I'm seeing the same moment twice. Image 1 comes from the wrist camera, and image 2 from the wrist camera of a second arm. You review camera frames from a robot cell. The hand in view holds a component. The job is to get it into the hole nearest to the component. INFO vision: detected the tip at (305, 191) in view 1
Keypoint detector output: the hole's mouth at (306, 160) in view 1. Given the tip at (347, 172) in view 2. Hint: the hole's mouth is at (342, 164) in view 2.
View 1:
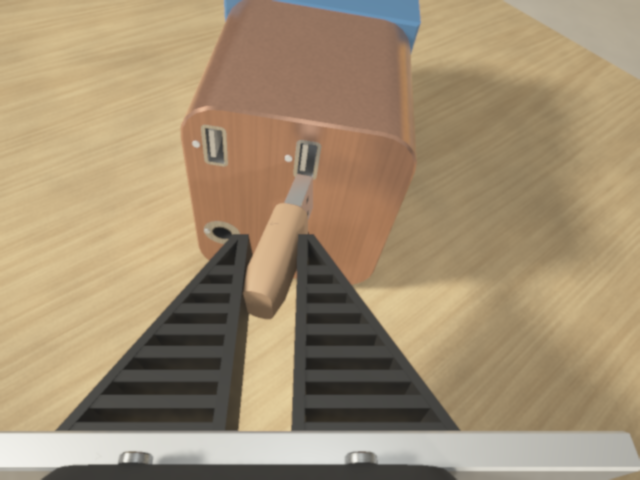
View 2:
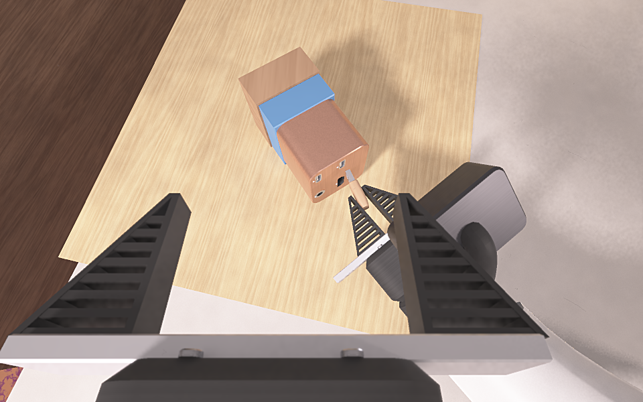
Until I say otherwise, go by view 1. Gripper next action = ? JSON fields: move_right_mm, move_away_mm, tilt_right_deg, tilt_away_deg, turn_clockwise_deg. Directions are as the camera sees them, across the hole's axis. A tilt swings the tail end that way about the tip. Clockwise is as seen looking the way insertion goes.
{"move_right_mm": -0.8, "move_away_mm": -3.4, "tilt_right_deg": 10, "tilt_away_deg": 1, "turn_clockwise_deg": 7}

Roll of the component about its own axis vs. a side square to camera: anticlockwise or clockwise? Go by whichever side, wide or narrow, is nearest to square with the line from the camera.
Anticlockwise
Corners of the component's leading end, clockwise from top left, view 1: (296, 173), (313, 176), (313, 207), (298, 204)
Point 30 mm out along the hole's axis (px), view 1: (293, 246)
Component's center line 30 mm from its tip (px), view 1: (269, 278)
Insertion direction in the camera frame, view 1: [0.09, -0.80, 0.60]
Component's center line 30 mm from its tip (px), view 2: (361, 200)
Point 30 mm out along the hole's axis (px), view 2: (361, 189)
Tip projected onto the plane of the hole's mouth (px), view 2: (342, 165)
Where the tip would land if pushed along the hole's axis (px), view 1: (308, 170)

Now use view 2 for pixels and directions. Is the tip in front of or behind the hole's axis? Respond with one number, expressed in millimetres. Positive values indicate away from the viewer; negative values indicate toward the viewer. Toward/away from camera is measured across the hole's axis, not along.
+3

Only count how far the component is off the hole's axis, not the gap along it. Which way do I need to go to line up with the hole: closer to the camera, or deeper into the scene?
Closer to the camera.
